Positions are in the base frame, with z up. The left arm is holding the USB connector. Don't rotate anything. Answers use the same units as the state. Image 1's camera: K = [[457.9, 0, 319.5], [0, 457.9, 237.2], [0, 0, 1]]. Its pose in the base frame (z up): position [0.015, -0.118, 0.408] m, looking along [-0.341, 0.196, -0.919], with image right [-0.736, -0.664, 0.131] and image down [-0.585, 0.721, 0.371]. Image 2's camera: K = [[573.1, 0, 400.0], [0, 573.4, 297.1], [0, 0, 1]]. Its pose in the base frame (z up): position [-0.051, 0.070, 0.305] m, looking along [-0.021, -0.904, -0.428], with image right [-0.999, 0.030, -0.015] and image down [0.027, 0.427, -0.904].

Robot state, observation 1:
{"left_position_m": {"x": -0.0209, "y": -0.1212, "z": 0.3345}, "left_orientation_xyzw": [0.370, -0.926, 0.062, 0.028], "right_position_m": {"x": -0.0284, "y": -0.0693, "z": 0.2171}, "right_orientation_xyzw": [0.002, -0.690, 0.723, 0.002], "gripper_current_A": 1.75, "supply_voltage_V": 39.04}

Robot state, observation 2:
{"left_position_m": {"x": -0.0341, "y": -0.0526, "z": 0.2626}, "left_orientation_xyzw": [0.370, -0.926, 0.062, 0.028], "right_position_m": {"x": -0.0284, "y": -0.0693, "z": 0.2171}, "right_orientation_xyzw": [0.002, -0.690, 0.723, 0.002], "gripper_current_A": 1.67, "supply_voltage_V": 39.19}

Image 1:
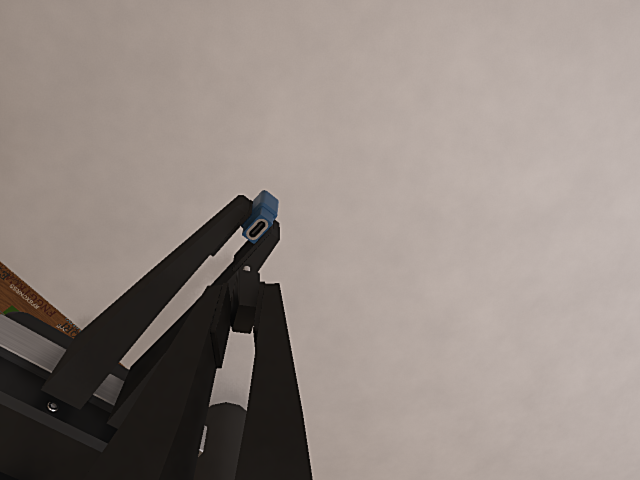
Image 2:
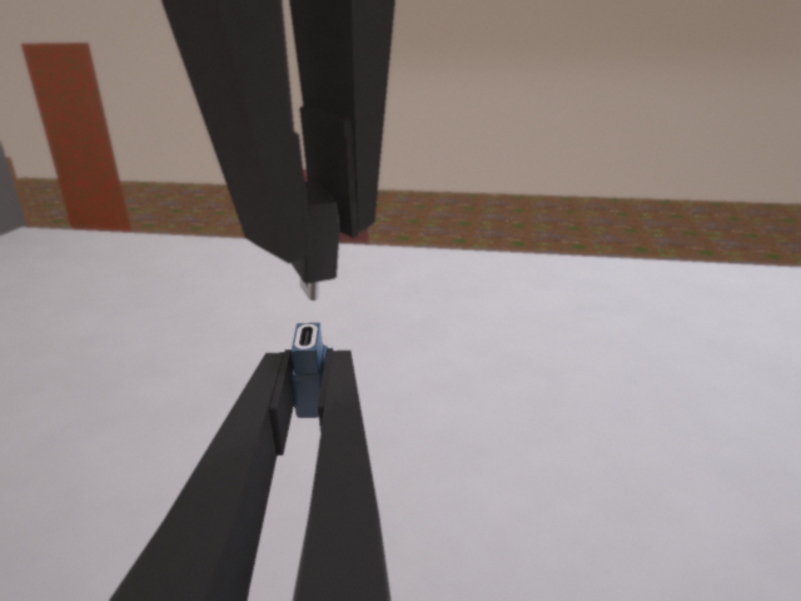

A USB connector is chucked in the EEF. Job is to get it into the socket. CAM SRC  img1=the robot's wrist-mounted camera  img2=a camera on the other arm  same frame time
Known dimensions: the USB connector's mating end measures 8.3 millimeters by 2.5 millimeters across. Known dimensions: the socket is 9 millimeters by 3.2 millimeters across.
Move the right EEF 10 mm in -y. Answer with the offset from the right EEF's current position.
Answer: {"x": 0.0000, "y": -0.0100, "z": 0.0000}
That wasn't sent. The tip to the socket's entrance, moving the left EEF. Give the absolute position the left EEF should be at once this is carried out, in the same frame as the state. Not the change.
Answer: {"x": -0.0305, "y": -0.0644, "z": 0.2441}
